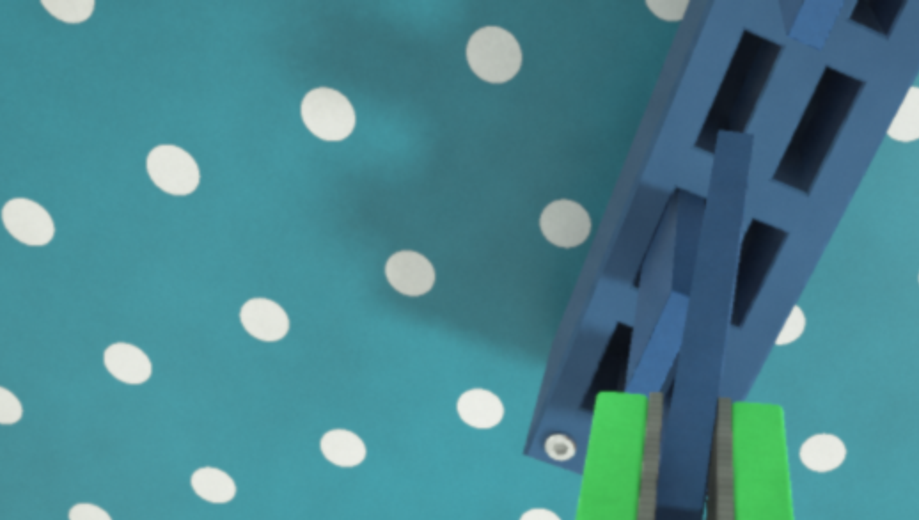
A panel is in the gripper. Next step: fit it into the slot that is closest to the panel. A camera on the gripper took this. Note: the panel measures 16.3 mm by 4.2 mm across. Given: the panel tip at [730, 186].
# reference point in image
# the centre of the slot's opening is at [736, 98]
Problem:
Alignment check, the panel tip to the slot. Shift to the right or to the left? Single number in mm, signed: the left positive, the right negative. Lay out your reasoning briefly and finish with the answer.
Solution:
Tip at [730, 186], slot at [736, 98]
Gap along the axis ≈ 26.7 mm
Pushed straight in, it lands at [728, 120]
Its miss has a component of 9.1 px to the left
Scale that way ≈ 6.96 px/mm
Offset = 9.1 / 6.96 = 1.3 mm
So: -1.3
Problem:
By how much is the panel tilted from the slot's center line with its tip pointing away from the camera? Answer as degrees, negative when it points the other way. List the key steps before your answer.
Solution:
Tip at [730, 186]
50 mm back along its center line: [679, 517]
If it were straight, that would be at [737, 396]
The difference has a component of 133.9 px further from the camera
At about 9.17 px/mm, that's 133.9 / 9.17 = 14.6 mm
Its tail end leans asin(14.6 / 50) = 17° that way, so its tip points nearer to the camera
So: -17
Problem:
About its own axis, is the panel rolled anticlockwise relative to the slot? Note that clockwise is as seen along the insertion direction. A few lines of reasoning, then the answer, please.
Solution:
Across its tip, its midline runs from [713, 184] to [747, 188]
Matched to the slot, that would run from [715, 180] to [746, 192]
So it's rolled about 19° anticlockwise
So: Yes
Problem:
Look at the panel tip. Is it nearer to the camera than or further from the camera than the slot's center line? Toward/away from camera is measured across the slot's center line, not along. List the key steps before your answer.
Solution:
Tip at [730, 186], slot at [736, 98]
Gap along the axis ≈ 26.7 mm
Pushed straight in, it lands at [728, 120]
Its miss has a component of 22.3 px further from the camera
Scale that way ≈ 6.94 px/mm
Offset = 22.3 / 6.94 = 3.2 mm
So: Further
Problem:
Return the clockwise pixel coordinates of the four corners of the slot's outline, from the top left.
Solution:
[744, 29], [782, 46], [729, 161], [693, 146]
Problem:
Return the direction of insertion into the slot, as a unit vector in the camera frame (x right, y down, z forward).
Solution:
[0.03, -0.54, 0.84]
